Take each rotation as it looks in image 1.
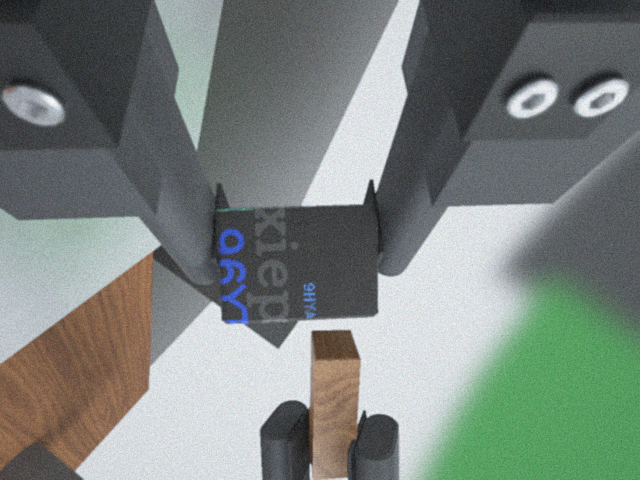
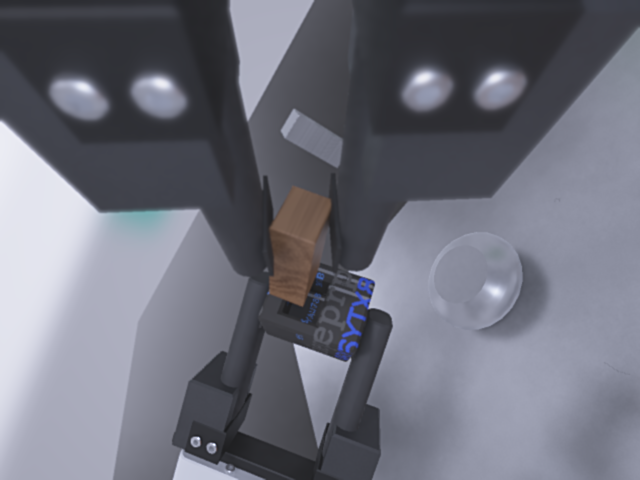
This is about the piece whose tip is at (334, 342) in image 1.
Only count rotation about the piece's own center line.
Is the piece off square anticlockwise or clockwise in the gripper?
anticlockwise
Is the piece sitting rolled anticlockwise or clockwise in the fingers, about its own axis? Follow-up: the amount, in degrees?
23.4 degrees anticlockwise
